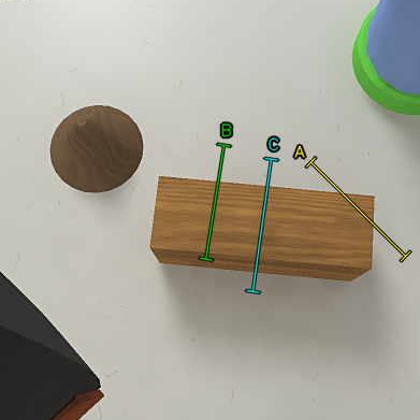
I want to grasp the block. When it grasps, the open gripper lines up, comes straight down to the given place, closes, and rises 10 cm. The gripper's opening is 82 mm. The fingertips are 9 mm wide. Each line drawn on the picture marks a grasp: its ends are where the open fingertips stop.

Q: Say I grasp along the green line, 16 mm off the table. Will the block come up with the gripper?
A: No.
